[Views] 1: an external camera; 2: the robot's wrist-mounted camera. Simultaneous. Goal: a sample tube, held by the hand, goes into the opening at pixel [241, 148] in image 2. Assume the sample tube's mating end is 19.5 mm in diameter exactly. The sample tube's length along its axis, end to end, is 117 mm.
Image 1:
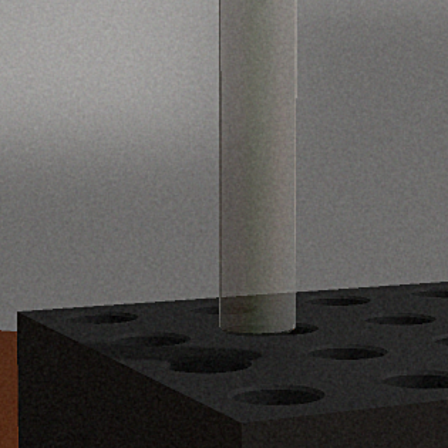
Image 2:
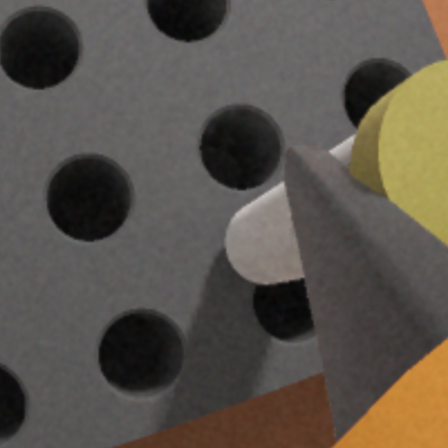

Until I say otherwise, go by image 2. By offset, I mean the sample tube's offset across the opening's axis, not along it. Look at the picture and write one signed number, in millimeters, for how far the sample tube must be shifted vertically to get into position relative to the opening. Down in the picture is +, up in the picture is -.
-23.7 mm

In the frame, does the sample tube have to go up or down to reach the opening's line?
It has to go up in the frame.

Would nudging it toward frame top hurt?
No

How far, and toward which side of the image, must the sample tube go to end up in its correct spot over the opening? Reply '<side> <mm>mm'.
left 3.8mm
